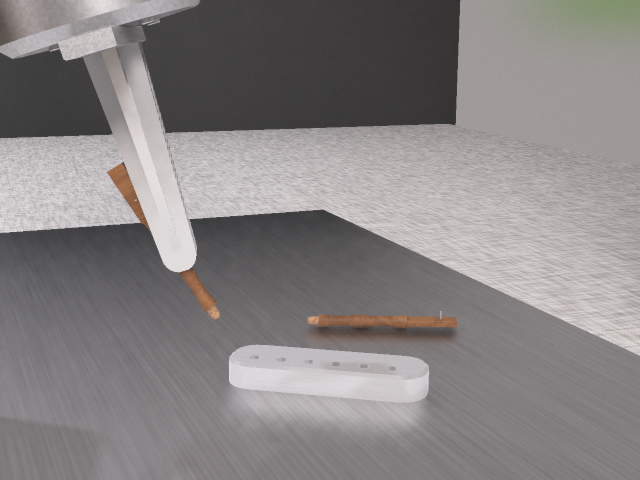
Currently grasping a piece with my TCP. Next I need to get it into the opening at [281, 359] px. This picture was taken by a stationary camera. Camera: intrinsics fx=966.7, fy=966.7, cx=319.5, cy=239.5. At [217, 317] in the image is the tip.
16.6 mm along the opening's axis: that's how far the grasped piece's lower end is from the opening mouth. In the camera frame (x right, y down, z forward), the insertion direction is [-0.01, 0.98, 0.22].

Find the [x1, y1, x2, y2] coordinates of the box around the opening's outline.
[276, 357, 287, 361]

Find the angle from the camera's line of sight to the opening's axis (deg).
70°

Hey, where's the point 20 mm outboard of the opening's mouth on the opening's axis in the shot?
[281, 307]

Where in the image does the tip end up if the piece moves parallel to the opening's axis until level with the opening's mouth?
[217, 360]

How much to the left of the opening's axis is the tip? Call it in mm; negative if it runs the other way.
23.4

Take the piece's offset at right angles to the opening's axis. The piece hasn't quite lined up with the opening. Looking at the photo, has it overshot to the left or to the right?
It has overshot to the left.

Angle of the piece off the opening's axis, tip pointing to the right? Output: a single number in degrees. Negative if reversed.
32

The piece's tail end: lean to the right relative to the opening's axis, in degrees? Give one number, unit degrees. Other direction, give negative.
-32
